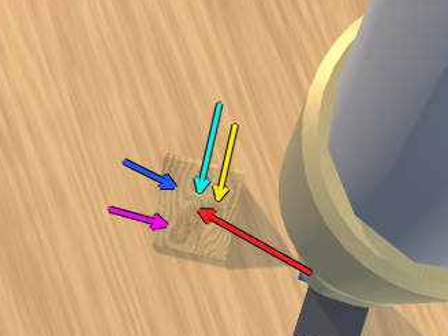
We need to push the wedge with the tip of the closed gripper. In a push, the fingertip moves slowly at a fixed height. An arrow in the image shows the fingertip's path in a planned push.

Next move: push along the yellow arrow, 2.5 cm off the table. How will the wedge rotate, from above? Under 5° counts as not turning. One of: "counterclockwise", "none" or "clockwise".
clockwise
